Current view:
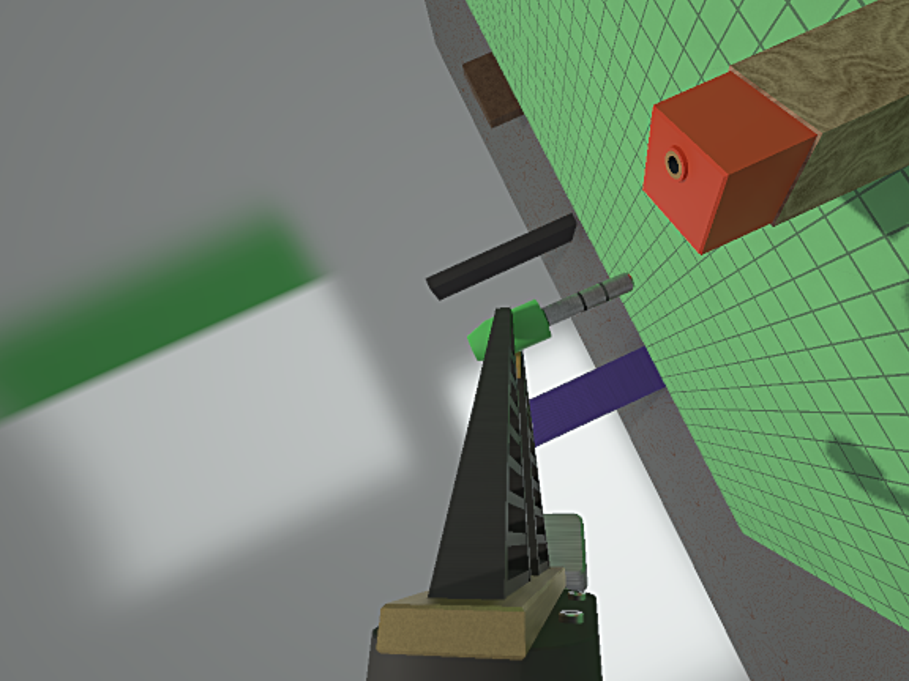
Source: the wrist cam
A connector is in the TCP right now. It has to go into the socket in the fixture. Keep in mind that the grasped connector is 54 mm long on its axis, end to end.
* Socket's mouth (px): (673, 165)
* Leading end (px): (630, 280)
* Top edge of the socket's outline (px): (669, 156)
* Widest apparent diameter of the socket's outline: 19 px
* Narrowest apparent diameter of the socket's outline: 10 px
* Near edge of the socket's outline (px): (677, 162)
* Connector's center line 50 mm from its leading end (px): (484, 343)
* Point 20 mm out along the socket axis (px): (625, 186)
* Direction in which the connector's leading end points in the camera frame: [0.92, -0.40, 0.01]
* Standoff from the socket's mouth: 41.7 mm
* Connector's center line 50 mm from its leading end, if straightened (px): (485, 346)
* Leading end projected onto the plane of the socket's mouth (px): (749, 226)
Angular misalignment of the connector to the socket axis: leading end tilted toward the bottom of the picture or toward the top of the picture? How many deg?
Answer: Down, 1°
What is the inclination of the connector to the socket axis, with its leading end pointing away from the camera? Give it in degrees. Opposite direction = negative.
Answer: -2
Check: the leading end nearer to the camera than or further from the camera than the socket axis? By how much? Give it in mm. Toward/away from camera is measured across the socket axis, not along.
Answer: Nearer, 28.2 mm
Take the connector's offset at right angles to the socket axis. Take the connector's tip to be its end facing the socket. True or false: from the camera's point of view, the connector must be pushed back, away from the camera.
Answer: True
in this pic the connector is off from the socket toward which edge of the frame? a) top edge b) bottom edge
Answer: b
